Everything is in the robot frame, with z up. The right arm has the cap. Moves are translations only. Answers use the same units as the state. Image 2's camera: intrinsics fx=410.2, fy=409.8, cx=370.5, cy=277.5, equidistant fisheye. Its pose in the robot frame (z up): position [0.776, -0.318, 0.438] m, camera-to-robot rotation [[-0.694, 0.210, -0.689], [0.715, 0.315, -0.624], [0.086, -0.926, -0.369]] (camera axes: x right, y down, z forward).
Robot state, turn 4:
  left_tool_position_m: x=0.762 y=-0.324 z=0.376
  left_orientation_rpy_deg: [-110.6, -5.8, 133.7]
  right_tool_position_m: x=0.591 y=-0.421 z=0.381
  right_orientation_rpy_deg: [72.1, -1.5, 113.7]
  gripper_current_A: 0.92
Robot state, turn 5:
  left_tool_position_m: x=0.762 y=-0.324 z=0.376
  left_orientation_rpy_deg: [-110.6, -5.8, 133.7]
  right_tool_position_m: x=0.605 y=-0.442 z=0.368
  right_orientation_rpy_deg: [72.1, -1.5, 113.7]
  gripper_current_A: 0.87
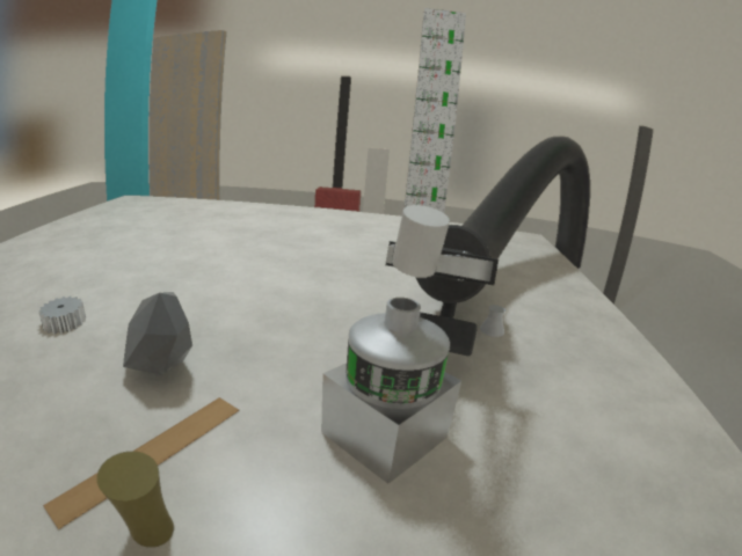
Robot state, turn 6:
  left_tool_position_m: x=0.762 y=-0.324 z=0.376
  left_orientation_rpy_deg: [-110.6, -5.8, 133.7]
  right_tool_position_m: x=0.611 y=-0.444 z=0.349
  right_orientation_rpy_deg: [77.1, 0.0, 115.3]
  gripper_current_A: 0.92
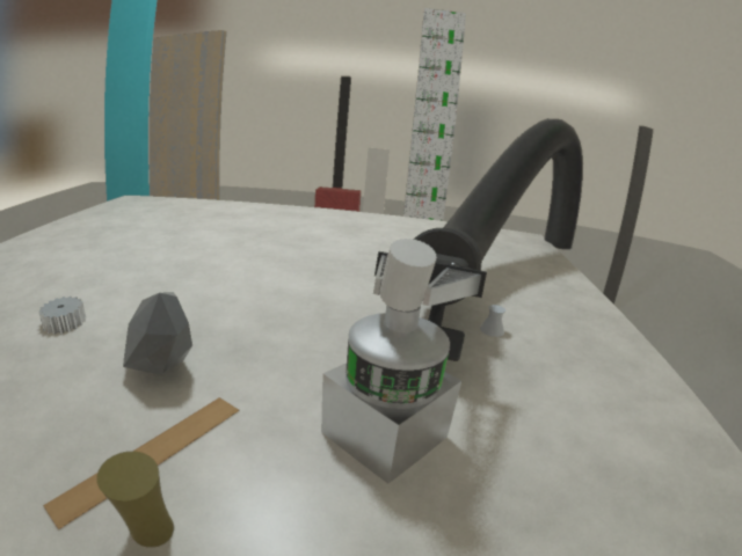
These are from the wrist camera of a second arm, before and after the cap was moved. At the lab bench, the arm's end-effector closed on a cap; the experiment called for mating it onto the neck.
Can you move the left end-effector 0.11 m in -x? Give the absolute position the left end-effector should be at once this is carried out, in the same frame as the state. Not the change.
x=0.652 y=-0.324 z=0.376
